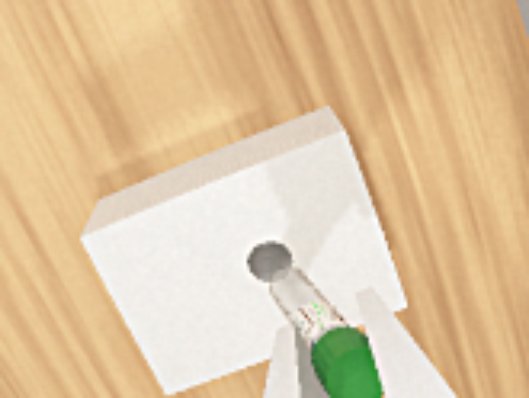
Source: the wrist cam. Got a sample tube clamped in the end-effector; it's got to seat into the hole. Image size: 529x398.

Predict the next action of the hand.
Tilt the sample tube's tail end 9.6 degrees to the left and 6.6 degrees further from the camera, pivoting on its tip. Move the sample tube 3.5 mm to the left and 4.2 mm nearer to the camera. Then guide it straight in.
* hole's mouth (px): (270, 262)
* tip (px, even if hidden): (287, 284)
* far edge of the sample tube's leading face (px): (290, 300)
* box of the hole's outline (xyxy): [247, 241, 292, 282]
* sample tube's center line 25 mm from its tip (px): (312, 317)
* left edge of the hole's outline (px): (247, 265)
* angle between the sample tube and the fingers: 11.6 degrees
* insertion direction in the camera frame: [-0.03, -0.44, 0.90]
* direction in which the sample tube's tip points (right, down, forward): [-0.17, -0.30, 0.94]
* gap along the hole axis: 5.9 mm
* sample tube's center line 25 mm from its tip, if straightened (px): (295, 332)
